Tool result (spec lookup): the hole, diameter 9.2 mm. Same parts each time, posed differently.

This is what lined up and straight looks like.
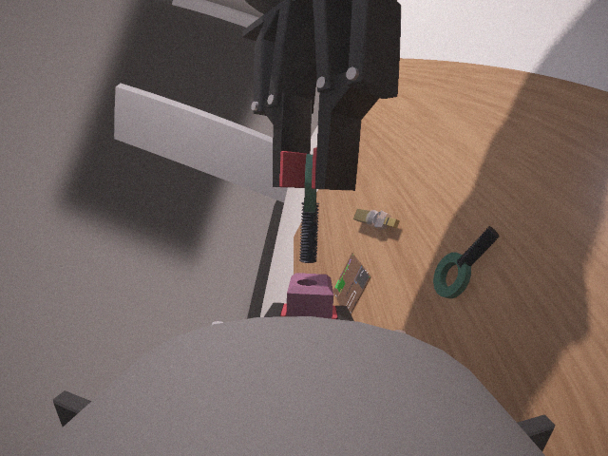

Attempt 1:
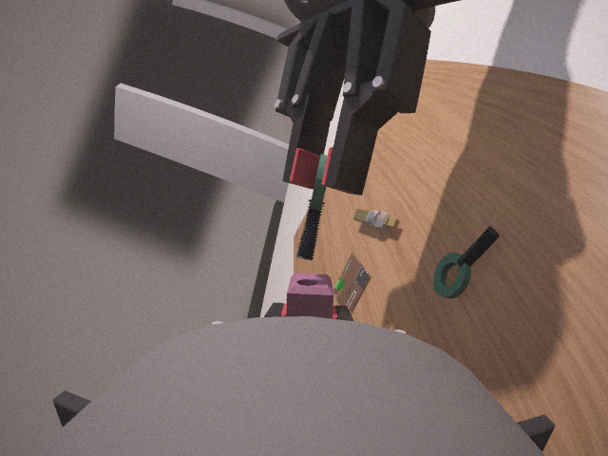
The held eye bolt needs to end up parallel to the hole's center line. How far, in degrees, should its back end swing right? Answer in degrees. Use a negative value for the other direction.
-10

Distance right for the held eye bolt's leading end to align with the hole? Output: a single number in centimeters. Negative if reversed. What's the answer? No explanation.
0.15

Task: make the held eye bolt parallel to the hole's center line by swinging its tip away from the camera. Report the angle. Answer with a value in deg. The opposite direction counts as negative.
5

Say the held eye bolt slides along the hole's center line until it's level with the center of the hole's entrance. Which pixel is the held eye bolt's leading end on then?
x=303, y=281

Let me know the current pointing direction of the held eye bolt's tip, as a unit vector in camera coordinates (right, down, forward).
[-0.21, 0.98, 0.05]

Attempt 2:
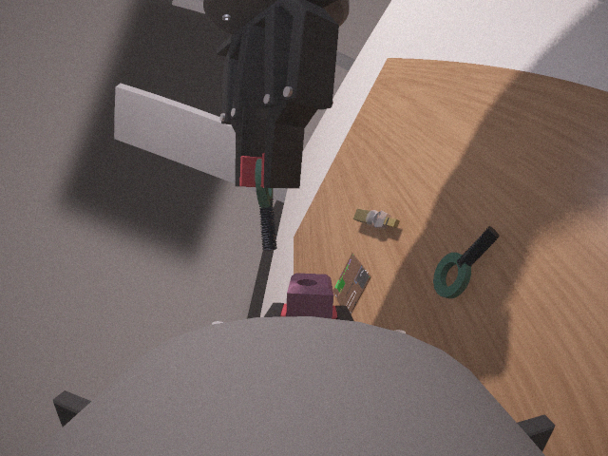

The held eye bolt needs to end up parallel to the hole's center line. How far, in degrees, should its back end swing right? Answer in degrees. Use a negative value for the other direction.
6

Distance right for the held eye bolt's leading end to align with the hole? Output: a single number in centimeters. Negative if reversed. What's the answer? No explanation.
1.82

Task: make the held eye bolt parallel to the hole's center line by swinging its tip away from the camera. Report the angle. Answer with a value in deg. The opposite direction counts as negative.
0

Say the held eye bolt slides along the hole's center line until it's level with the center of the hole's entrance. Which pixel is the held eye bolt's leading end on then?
x=269, y=266

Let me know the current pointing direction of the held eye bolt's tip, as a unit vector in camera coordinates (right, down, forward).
[0.06, 0.99, 0.15]
